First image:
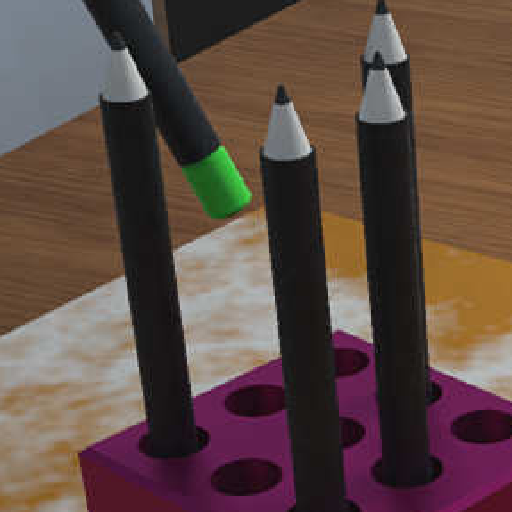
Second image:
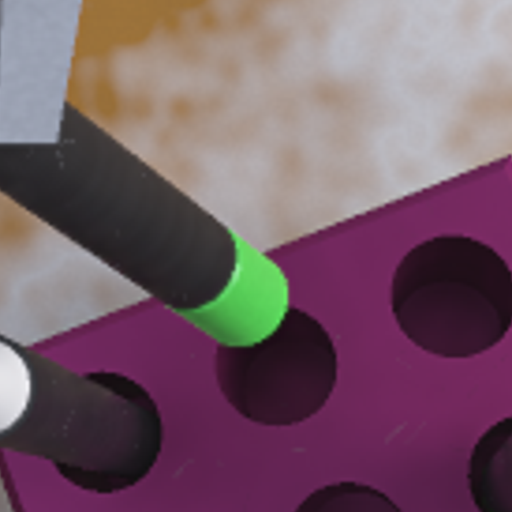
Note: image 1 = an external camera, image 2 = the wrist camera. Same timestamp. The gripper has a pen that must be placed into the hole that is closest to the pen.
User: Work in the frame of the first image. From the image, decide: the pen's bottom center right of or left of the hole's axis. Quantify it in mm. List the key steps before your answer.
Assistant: Bottom at x=232, y=210, hole at x=258, y=400
Gap along the axis ≈ 41.5 mm
Pushed straight in, it lands at x=253, y=395
Its miss has a component of 3.9 px left
Scale that way ≈ 4.89 px/mm
Offset = 3.9 / 4.89 = 0.8 mm
So: 0.8 mm left
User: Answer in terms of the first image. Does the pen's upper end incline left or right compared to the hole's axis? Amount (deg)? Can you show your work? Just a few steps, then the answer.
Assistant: Bottom at x=232, y=210
30 mm back along its center line: x=154, y=75
If it were straight, that would be at x=215, y=63
The difference has a component of 61.8 px left
At about 5.37 px/mm, that's 61.8 / 5.37 = 11.5 mm
Its upper end leans asin(11.5 / 30) = 23° that way, so its bottom points right
So: 23 degrees left
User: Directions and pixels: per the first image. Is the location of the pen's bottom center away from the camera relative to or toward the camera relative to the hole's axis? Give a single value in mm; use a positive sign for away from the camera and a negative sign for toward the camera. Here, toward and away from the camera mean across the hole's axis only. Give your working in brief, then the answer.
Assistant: Bottom at x=232, y=210, hole at x=258, y=400
Gap along the axis ≈ 41.5 mm
Pushed straight in, it lands at x=253, y=395
Its miss has a component of 5.4 px away from the camera
Scale that way ≈ 2.26 px/mm
Offset = 5.4 / 2.26 = 2.4 mm
So: 2.4
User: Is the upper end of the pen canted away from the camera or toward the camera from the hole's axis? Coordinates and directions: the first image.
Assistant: away
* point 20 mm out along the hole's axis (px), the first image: x=248, y=313
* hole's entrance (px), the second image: x=275, y=364
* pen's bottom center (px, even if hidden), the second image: x=247, y=303
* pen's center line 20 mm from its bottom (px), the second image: x=156, y=236
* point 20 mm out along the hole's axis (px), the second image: x=263, y=349
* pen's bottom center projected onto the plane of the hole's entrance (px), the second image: x=274, y=343
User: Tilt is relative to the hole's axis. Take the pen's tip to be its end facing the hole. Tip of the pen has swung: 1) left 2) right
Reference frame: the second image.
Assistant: 2
